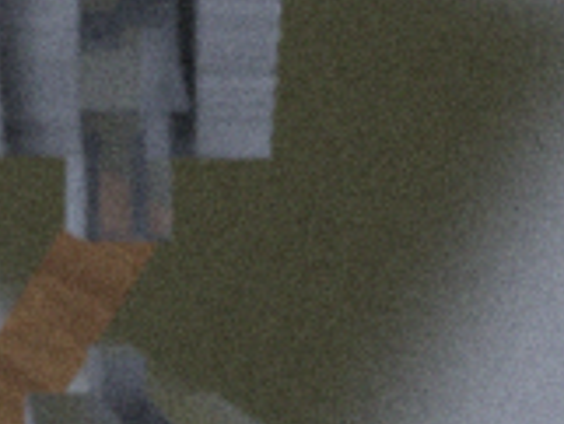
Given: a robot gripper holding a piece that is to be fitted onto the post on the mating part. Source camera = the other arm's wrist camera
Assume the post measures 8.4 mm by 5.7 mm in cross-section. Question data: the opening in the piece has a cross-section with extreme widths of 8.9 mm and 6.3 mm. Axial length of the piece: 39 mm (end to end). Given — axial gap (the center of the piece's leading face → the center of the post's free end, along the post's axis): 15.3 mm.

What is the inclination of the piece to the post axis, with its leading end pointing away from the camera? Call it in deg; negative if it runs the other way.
0.4
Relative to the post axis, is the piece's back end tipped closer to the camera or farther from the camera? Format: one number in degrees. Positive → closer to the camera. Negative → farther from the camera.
0.4
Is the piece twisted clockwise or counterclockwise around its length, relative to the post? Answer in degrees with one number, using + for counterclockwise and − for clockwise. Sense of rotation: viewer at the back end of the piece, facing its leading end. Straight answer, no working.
0.0
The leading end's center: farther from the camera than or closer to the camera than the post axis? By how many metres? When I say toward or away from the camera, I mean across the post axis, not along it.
Can't tell exactly from this view: probably between 0.010 m closer and 0.002 m farther. I'd look again from closer, or from another side.
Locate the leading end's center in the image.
(115, 236)
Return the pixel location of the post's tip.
(115, 351)
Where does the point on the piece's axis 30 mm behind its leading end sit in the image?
(115, 13)
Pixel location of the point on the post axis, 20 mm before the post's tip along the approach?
(115, 201)
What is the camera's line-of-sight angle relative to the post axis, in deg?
79.9 degrees
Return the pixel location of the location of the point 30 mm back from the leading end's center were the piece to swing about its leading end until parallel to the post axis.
(115, 13)
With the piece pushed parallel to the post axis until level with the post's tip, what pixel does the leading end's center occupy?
(116, 351)
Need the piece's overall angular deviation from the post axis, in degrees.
0.4 degrees
